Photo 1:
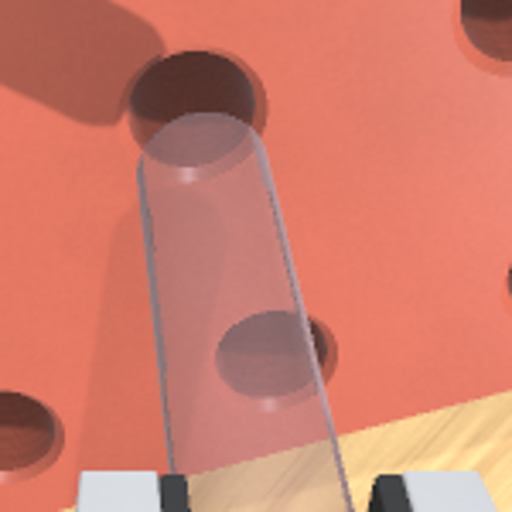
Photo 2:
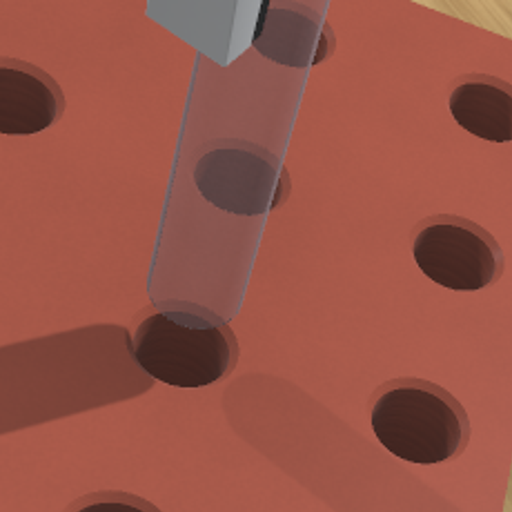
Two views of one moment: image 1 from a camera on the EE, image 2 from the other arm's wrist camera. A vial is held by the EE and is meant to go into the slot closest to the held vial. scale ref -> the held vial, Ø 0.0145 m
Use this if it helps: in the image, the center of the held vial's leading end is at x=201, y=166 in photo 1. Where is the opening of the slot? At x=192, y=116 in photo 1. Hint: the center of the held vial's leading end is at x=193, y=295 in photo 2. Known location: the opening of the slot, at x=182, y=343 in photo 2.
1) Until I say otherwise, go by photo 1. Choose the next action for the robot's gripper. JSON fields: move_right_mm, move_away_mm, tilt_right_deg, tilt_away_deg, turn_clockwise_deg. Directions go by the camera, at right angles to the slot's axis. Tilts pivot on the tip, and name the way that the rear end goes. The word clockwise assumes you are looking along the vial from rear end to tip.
{"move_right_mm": -0.1, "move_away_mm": 0.2, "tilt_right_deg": 0, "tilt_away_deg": 0, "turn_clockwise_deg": 0}
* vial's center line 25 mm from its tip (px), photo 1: x=224, y=298
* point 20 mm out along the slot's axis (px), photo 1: x=208, y=208
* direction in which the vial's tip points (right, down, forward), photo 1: [0.00, -0.68, 0.73]
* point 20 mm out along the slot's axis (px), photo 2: x=204, y=260
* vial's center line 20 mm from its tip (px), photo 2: x=216, y=205
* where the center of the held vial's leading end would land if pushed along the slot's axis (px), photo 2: x=181, y=343
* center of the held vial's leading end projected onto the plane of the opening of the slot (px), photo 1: x=192, y=114
